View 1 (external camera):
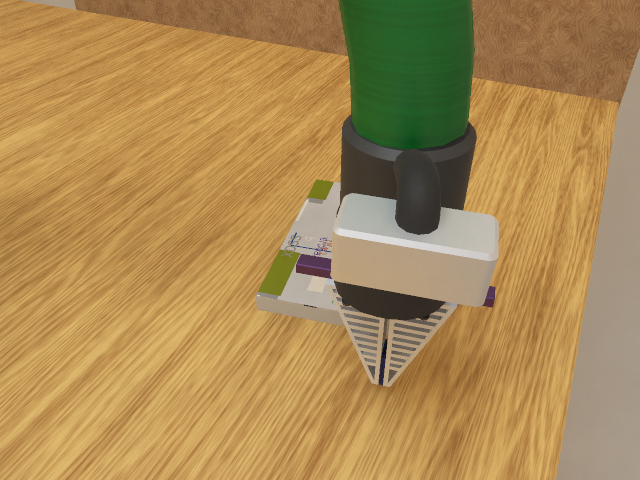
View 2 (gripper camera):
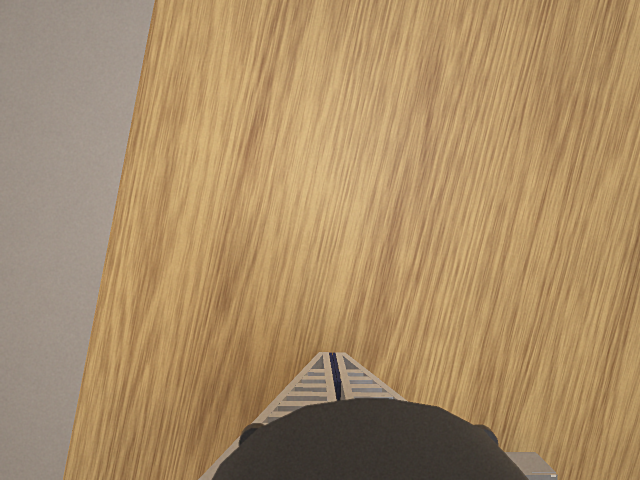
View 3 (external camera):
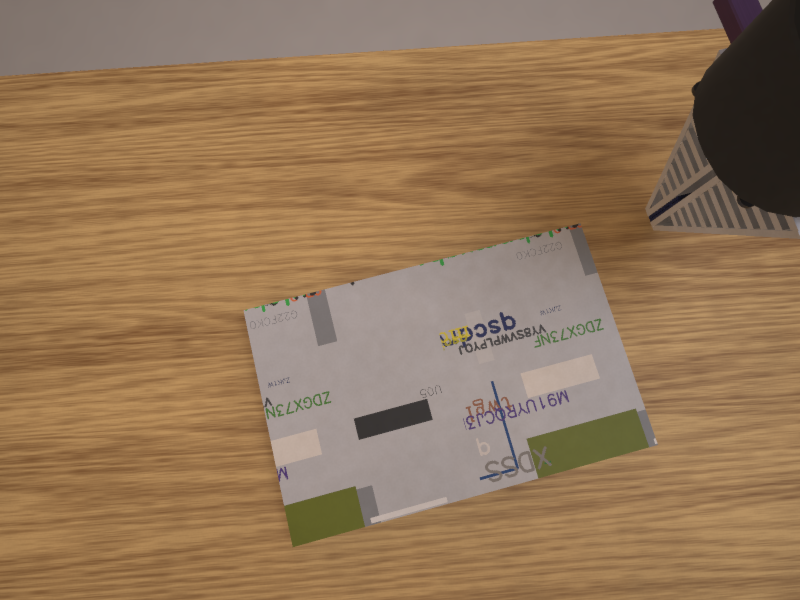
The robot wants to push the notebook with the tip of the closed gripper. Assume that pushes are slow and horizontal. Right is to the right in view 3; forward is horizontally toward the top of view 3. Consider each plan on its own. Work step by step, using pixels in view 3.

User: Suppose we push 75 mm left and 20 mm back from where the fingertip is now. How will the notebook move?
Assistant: Center of mass: [443, 376]
Path: [663, 215] to [490, 260]
Looking along the push, its line passes 41 mm right of the center of mass.
Pushing on the right turns it counterclockwise.
Answer: It slides, and turns counterclockwise by about 15° (seen from above).

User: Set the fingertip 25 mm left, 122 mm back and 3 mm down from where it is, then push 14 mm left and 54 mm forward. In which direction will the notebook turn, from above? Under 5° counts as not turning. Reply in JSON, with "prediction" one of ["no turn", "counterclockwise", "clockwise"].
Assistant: Center of mass: [443, 376]
Path: [627, 520] to [580, 377]
Looking along the push, its line passes 54 mm right of the center of mass.
Pushing on the right turns it counterclockwise.
Answer: {"prediction": "counterclockwise"}
